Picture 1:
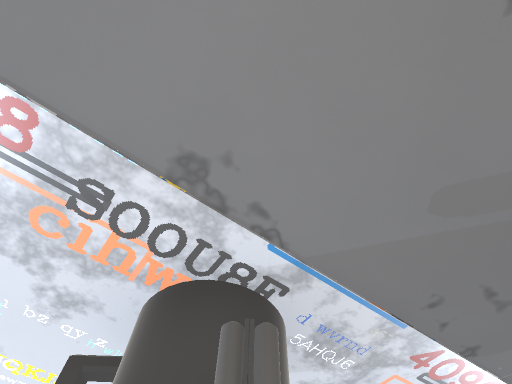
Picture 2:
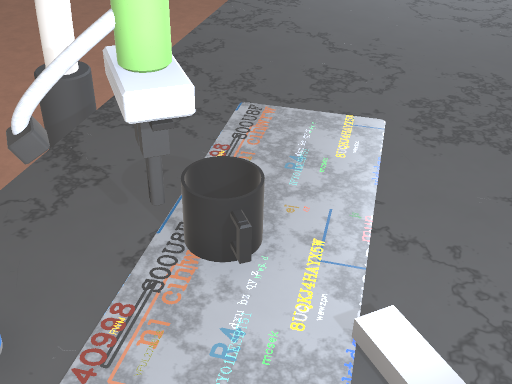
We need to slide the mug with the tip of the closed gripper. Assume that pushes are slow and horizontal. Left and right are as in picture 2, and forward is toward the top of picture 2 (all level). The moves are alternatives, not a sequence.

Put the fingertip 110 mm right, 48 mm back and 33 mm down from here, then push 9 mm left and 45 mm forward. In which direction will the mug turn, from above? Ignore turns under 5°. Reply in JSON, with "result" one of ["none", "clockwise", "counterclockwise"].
{"result": "counterclockwise"}

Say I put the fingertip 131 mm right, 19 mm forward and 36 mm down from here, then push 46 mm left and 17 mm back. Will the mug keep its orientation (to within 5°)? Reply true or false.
true

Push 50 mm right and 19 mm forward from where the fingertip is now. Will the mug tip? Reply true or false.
false

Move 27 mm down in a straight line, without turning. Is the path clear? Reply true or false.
true

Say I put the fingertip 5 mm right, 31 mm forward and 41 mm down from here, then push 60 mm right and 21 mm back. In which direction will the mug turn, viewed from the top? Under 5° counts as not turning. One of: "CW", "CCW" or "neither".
CW

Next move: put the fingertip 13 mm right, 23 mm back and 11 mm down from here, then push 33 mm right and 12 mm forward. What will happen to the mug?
It slides along with almost no turn.

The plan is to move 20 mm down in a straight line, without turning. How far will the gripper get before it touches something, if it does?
All the way

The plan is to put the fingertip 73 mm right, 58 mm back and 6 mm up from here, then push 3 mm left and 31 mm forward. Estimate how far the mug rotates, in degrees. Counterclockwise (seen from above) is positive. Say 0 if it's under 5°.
0
